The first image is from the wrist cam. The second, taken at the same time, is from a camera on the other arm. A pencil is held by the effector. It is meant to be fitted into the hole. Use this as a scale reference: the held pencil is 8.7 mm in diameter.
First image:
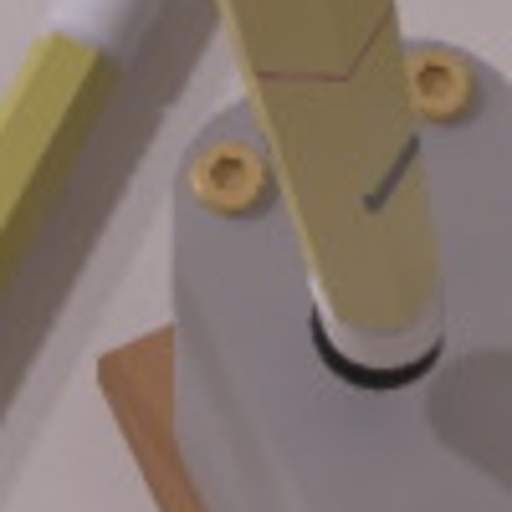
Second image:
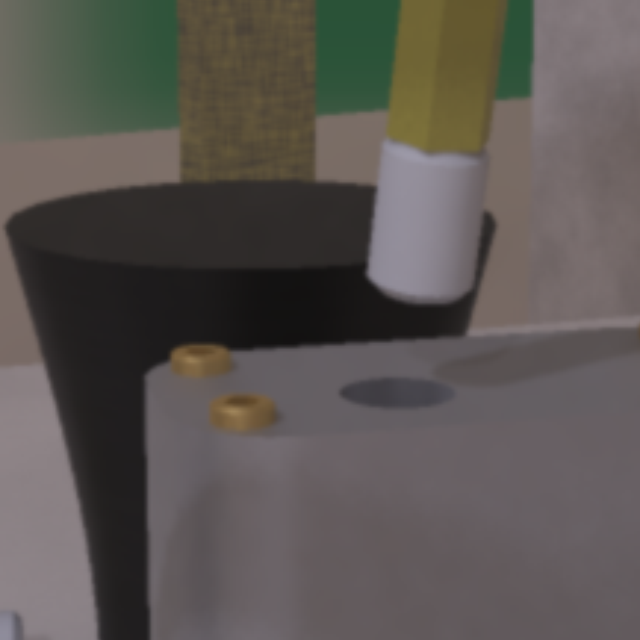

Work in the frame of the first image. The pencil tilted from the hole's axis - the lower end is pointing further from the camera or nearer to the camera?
further

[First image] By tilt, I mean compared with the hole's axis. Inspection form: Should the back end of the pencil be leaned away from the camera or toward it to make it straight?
The back end should be leaned 8° away from the camera.

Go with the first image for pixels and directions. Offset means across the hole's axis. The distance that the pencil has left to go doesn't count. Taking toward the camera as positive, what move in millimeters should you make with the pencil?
-1.7 mm

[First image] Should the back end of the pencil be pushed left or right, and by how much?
Right, 5°

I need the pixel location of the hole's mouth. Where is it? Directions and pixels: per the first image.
[378, 324]

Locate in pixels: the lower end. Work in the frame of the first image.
[384, 308]

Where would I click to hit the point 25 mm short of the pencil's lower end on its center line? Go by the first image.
[364, 229]

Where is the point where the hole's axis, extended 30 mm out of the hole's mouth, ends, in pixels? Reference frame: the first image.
[402, 176]

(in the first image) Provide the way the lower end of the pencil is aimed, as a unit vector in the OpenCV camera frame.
[0.10, 0.32, 0.94]

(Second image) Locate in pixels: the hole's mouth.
[397, 392]

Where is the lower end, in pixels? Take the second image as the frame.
[419, 289]

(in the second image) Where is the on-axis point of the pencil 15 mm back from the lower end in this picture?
[440, 113]

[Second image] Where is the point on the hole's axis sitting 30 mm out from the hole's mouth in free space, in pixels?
[400, 30]

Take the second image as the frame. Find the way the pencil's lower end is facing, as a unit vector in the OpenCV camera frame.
[-0.10, 0.94, 0.33]

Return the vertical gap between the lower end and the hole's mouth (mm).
8.8

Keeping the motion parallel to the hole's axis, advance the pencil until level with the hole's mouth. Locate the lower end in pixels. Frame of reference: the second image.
[418, 393]

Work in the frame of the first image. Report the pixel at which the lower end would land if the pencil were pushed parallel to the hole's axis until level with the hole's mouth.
[378, 347]
